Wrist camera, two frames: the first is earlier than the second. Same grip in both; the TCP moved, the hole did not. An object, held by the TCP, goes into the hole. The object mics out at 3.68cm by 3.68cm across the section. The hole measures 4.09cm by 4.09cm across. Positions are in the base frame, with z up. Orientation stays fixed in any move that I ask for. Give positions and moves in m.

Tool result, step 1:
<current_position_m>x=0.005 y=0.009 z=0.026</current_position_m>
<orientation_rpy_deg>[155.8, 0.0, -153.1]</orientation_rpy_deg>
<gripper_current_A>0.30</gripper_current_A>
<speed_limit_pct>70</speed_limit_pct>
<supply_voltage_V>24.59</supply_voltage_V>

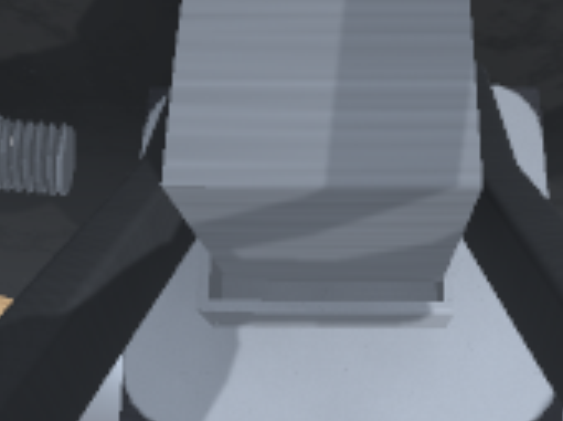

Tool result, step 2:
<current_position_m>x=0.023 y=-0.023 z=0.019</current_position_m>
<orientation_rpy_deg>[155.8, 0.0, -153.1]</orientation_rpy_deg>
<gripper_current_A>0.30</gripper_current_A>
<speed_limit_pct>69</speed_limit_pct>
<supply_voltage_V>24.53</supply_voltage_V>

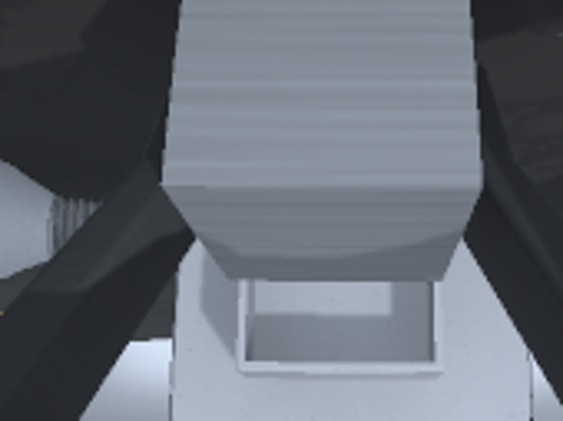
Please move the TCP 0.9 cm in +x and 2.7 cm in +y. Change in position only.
x=0.009 y=0.027 z=0.000

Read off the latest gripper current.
0.30 A
